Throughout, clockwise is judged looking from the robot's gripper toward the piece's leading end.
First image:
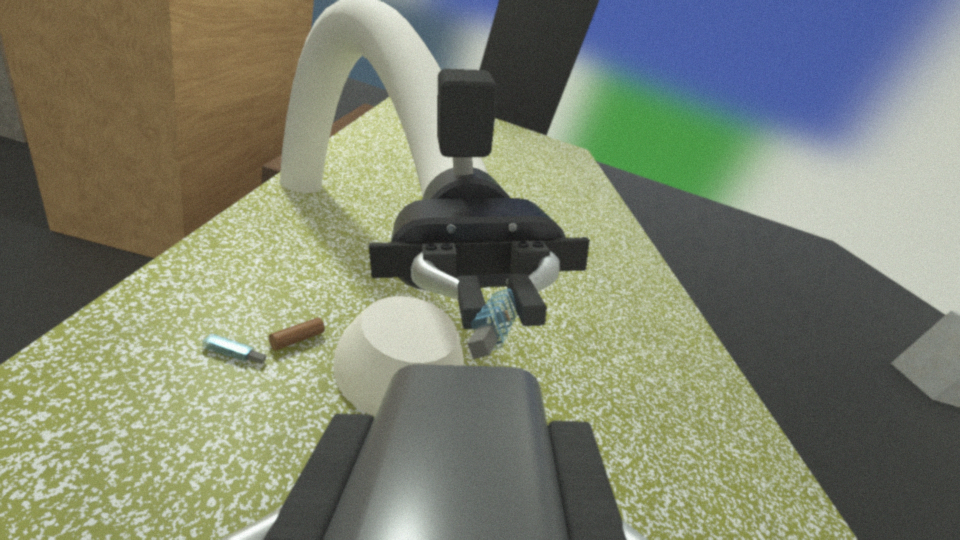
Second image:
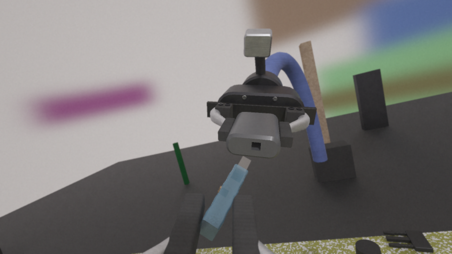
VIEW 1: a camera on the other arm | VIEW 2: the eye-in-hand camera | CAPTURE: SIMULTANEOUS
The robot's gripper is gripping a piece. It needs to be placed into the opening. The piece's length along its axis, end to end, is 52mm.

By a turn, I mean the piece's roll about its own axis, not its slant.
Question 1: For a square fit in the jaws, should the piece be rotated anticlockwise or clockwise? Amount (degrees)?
19° anticlockwise
